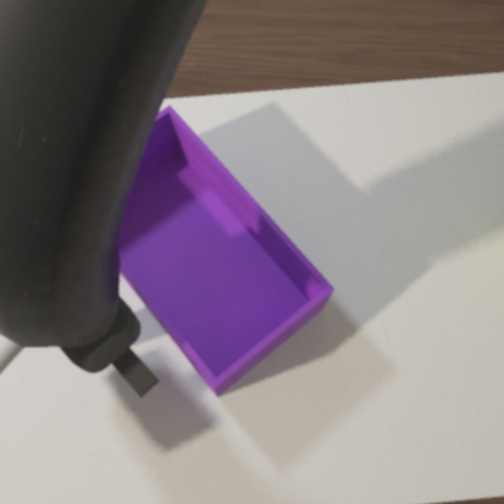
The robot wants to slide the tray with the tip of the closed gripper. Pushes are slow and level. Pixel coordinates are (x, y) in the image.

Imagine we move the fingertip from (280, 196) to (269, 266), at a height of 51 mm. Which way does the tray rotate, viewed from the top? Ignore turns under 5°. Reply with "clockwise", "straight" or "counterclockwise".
clockwise
